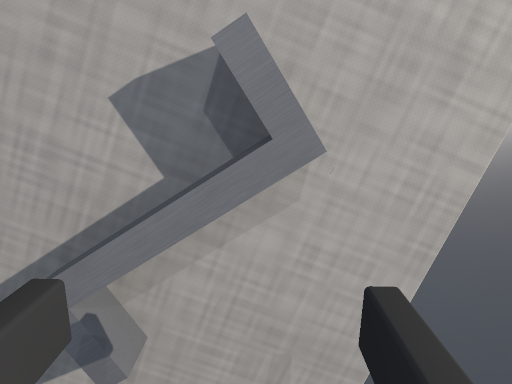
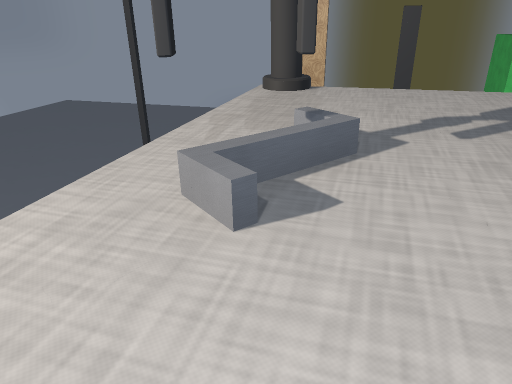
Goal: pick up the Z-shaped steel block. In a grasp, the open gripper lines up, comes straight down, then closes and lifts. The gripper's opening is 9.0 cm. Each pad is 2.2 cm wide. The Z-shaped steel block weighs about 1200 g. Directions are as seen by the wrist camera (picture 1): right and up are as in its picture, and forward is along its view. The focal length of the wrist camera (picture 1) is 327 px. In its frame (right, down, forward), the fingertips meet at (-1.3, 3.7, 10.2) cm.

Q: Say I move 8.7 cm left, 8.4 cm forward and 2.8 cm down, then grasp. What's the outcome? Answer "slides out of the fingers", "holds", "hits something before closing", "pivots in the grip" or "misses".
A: pivots in the grip

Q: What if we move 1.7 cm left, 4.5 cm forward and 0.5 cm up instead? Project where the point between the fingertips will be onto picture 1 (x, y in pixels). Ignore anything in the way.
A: (188, 264)

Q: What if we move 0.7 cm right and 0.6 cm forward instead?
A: (239, 305)

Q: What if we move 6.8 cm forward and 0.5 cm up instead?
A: (231, 254)
